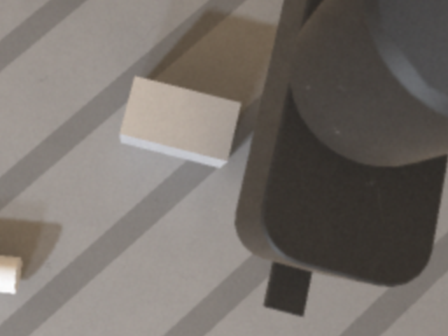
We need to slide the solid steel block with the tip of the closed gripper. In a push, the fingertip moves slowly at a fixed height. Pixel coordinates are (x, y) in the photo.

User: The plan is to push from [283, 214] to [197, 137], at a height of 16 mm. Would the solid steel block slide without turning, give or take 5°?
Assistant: Yes
